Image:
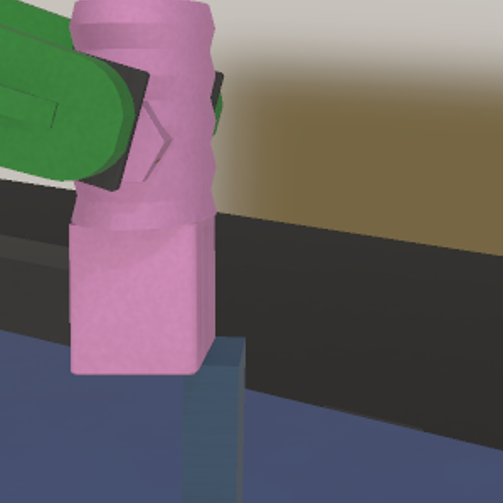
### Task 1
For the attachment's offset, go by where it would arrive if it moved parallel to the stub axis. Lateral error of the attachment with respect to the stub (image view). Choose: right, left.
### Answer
Left
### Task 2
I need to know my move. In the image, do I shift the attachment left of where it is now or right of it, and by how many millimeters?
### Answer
Right of it, 9.5 mm
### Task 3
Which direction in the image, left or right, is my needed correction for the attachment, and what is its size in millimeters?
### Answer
Right, 9.5 mm
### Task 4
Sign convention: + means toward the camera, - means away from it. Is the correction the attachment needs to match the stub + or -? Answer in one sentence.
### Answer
The correction is -.
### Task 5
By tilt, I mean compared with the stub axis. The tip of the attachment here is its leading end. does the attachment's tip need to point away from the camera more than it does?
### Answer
yes
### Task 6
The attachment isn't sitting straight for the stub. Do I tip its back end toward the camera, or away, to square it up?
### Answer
Toward
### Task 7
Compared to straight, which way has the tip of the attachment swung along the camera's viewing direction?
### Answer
Toward the camera
